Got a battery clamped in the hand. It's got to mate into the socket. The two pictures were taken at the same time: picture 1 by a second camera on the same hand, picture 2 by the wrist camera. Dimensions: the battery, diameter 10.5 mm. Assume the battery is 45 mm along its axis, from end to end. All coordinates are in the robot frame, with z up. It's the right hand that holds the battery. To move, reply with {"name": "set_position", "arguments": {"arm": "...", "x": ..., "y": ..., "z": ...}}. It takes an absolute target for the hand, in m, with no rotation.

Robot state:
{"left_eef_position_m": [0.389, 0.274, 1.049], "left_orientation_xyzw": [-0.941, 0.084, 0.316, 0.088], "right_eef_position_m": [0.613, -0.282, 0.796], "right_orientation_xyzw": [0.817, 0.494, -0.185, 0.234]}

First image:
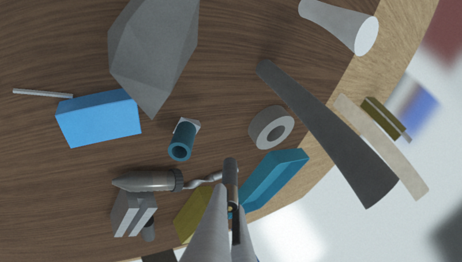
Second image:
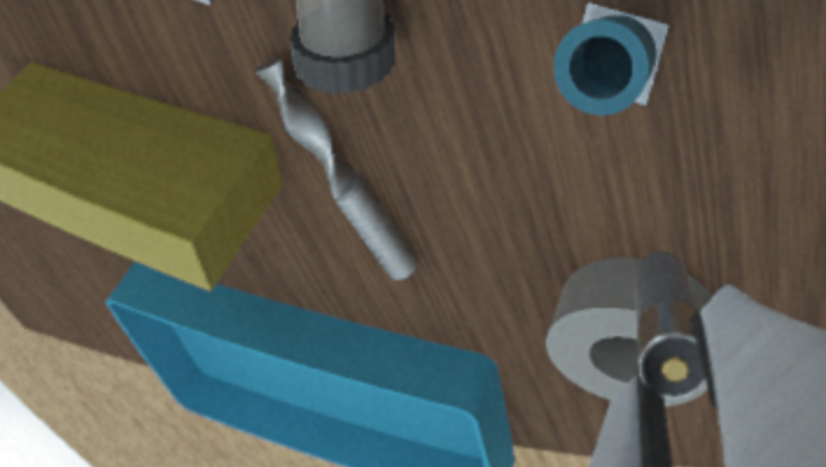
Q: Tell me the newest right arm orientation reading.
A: [0.817, 0.494, -0.185, 0.234]
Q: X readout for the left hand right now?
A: 0.389
